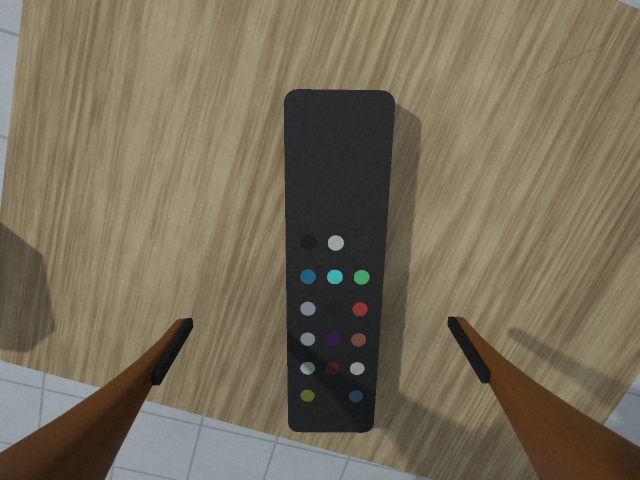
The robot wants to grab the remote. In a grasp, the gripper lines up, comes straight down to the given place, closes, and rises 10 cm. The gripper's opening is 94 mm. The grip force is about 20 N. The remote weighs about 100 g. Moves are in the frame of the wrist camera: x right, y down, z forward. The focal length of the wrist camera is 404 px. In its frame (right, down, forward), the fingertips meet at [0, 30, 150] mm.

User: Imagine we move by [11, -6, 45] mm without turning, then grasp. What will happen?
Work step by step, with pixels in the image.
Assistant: Open fingertips: [244, 291] and [440, 290]
Their height above the table: 7 mm
Way in: clear.
The fingers overlap it by 11 mm from their tips.
Width at the pads: 43 mm
Once gripped, the pads press on it head-on.
Weight: about 100 g
Center of mass: [333, 277], 8 mm horizontally from the middle of where it's gripped
The pads can hold that.
Answer: It's held firmly, and lifts cleanly.
